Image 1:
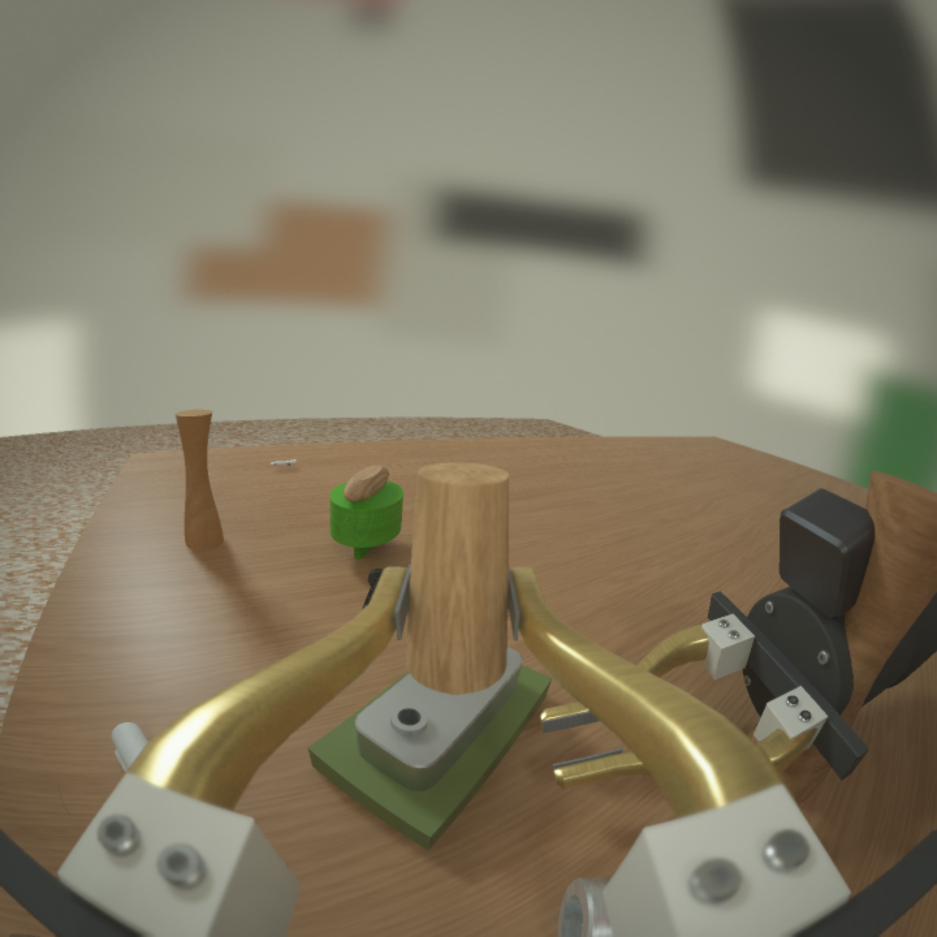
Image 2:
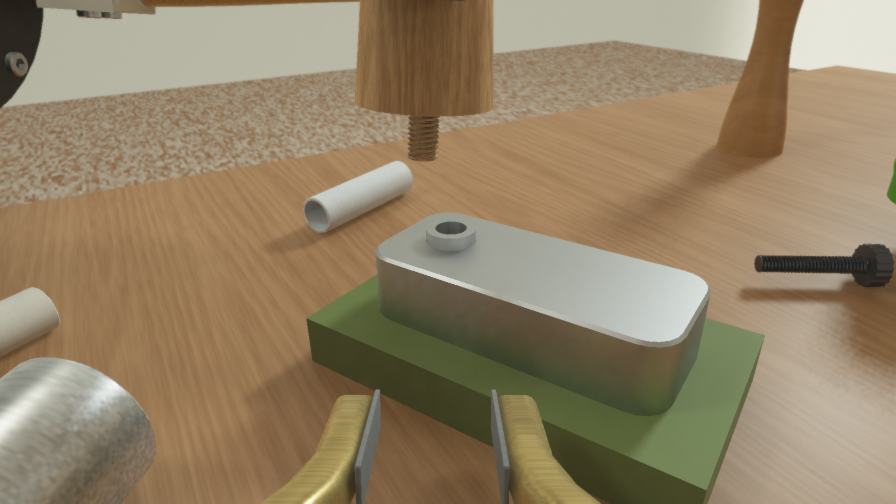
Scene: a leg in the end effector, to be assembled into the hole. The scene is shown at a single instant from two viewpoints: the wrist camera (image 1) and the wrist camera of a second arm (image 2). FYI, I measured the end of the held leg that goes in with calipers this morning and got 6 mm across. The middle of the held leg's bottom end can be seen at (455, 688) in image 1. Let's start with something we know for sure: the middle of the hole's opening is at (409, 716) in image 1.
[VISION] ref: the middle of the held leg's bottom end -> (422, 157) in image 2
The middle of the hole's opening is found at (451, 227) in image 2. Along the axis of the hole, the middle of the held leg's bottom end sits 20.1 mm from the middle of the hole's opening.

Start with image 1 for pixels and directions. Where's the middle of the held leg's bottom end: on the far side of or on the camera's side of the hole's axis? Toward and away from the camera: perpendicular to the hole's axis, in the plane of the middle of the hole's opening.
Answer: camera's side
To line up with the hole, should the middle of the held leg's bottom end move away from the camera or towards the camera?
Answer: away
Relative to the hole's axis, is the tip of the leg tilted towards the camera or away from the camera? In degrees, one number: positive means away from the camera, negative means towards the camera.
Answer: -3
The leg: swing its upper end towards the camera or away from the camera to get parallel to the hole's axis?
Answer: towards
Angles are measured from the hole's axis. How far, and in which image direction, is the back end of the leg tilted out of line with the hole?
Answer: 4° to the left
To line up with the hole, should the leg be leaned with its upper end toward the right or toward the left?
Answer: Its upper end should be leaned toward the right.
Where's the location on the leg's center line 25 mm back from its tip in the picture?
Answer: (458, 612)
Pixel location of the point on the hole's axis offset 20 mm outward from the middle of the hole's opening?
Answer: (411, 672)
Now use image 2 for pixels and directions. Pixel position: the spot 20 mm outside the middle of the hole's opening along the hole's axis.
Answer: (449, 140)
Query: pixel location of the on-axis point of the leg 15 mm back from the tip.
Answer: (425, 76)
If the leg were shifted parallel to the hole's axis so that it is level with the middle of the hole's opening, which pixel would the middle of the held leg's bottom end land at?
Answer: (426, 252)
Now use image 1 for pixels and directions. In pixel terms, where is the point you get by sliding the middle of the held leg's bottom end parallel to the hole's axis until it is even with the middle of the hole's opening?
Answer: (448, 732)
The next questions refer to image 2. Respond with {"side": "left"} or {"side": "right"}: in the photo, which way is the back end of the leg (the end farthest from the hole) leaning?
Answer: {"side": "right"}
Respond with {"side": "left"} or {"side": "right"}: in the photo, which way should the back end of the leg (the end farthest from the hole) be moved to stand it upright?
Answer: {"side": "left"}
